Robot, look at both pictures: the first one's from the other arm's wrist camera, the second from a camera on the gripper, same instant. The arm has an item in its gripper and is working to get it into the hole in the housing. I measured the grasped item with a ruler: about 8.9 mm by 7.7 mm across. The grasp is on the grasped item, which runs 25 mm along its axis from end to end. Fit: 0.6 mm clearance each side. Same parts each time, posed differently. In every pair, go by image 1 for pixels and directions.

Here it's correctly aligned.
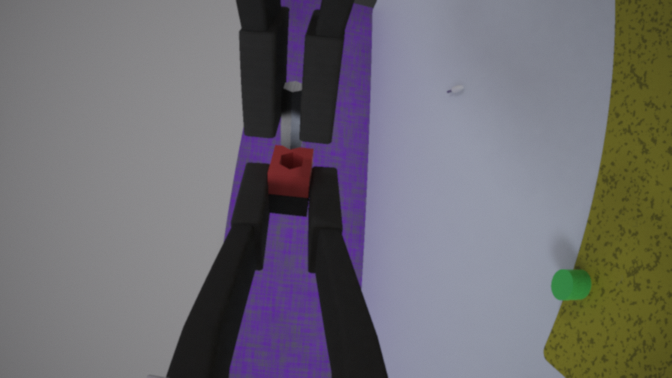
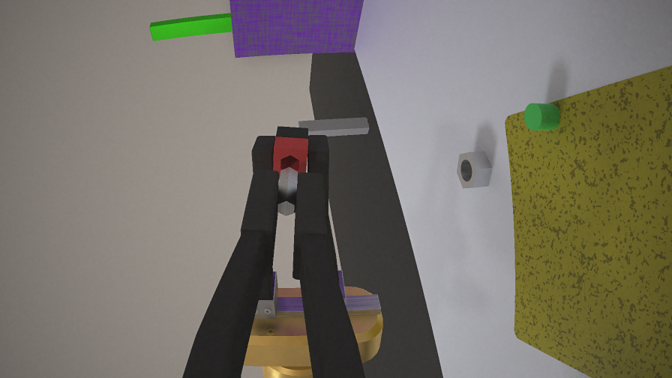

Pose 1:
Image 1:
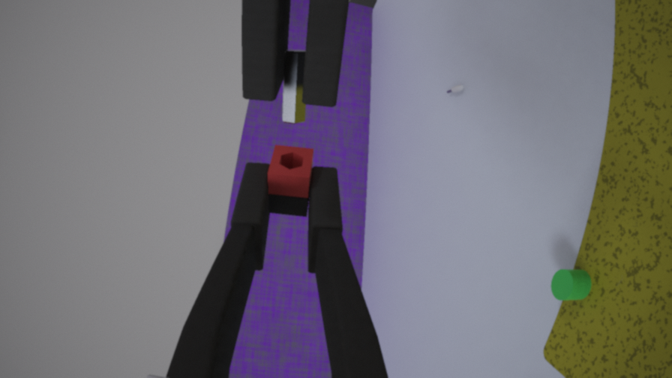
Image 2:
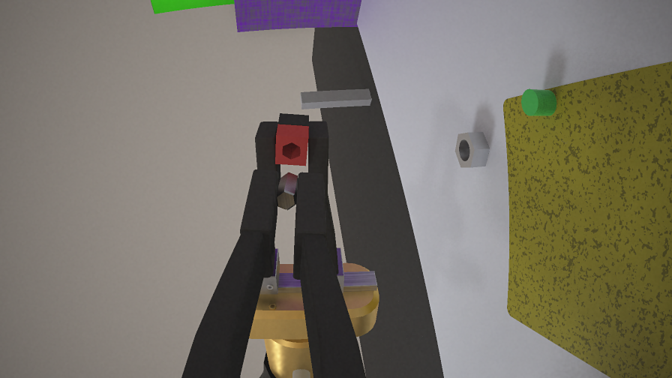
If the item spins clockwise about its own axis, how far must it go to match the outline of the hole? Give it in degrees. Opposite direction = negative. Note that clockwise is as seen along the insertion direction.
12
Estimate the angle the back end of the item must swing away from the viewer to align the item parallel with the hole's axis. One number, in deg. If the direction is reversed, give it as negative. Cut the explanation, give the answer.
-20
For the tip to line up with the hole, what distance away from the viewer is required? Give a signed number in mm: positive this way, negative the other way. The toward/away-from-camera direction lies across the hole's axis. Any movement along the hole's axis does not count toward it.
2.4
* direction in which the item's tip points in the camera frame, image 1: [-0.08, 0.90, 0.43]

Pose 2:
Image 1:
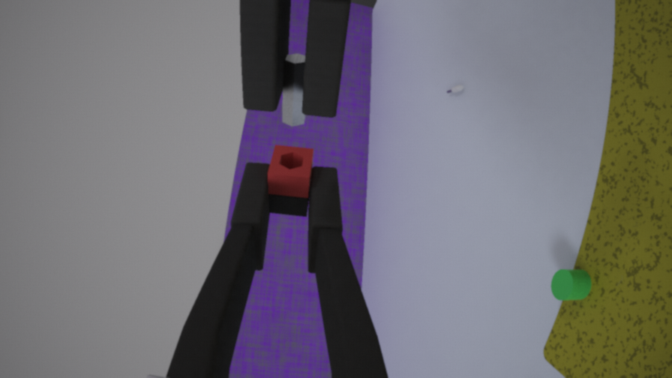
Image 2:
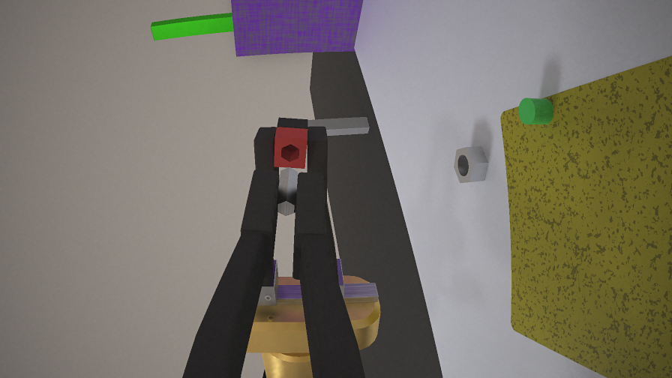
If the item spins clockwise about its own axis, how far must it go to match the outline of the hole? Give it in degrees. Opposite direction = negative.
0
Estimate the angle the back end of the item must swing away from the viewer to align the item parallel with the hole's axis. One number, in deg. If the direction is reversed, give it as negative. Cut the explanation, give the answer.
0
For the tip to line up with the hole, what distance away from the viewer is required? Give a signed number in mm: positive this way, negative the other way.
0.2
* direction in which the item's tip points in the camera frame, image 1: [-0.10, 0.69, 0.71]

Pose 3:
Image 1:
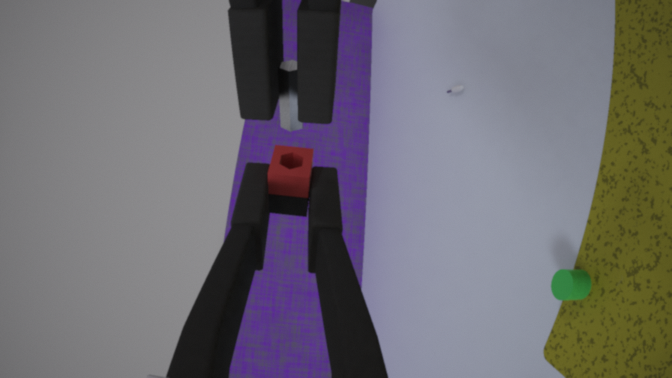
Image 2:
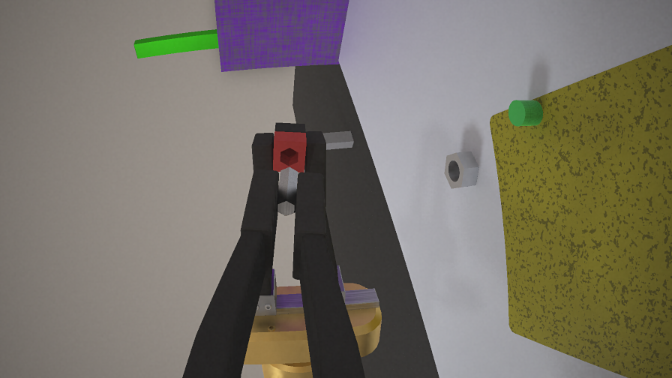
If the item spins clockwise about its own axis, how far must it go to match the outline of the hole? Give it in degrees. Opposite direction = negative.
0
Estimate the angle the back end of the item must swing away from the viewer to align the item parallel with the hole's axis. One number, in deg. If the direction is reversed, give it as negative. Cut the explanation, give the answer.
2
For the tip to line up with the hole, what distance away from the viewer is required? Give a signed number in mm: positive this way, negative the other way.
-0.1
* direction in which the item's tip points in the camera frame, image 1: [-0.05, 0.66, 0.75]
